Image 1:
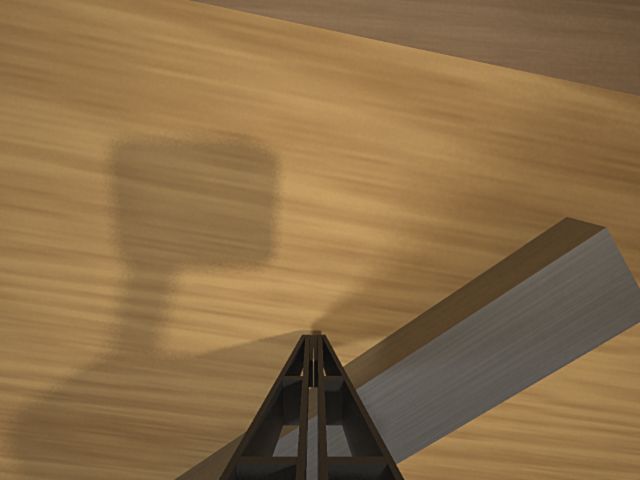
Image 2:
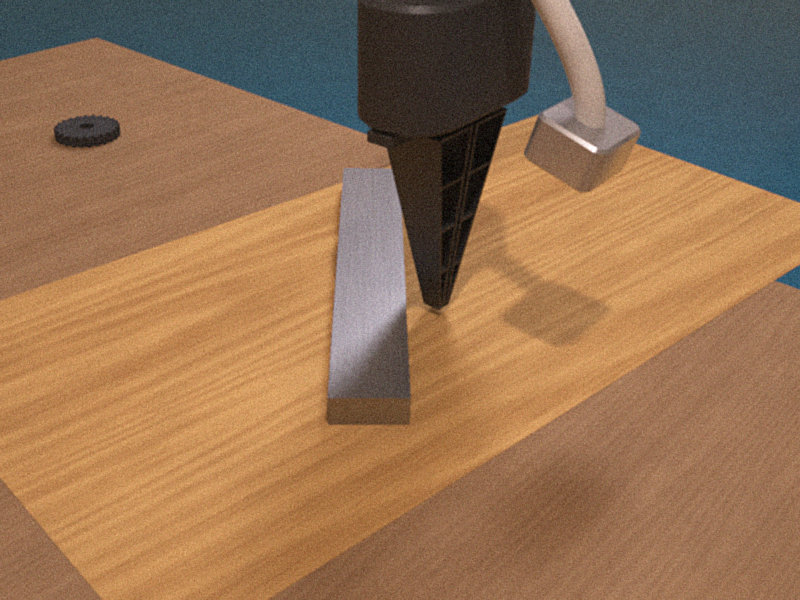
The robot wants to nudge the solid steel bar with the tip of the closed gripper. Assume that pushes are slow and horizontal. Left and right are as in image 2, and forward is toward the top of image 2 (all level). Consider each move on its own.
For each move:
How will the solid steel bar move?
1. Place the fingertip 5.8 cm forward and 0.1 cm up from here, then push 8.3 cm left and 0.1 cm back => It slides, and turns counterclockwise by about 30° (seen from above).
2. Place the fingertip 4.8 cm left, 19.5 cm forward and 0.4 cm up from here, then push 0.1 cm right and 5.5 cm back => It slides along with almost no turn.
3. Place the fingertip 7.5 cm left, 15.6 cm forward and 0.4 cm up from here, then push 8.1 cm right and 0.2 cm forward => It slides, and turns clockwise by about 20° (seen from above).
